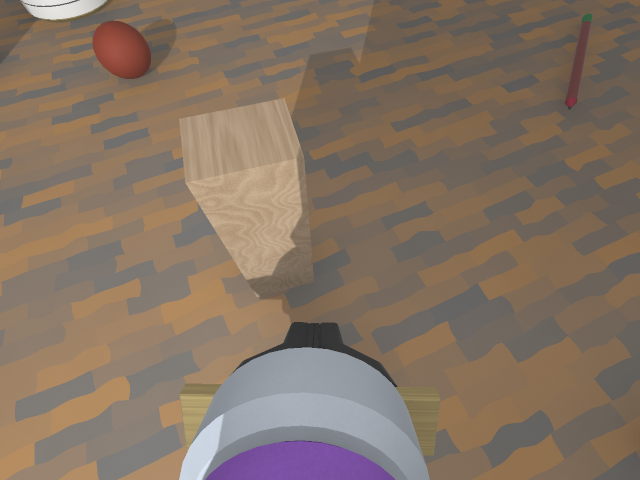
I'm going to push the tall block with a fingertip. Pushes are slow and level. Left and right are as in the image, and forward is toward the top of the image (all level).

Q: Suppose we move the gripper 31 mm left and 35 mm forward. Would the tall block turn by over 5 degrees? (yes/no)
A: yes
